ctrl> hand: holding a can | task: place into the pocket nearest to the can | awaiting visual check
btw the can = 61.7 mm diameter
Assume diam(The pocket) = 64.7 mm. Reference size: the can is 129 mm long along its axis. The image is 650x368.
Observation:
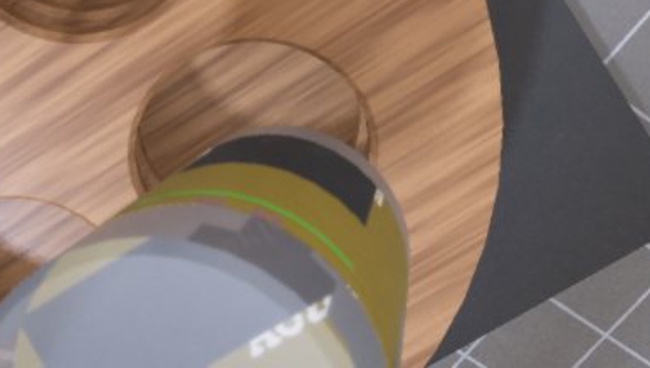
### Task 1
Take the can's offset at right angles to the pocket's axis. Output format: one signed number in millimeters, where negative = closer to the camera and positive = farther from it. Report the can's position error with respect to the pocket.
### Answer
12
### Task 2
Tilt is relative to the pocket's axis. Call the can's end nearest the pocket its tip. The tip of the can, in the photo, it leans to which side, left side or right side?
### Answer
right
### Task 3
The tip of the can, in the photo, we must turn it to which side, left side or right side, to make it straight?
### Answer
left
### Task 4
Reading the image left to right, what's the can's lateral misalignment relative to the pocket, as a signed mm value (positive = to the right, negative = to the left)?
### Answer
+5 mm
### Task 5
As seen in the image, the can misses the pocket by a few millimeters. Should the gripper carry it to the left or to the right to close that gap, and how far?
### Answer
To the left, 5 mm
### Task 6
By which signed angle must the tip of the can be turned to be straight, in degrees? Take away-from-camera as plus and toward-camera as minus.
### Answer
-20°
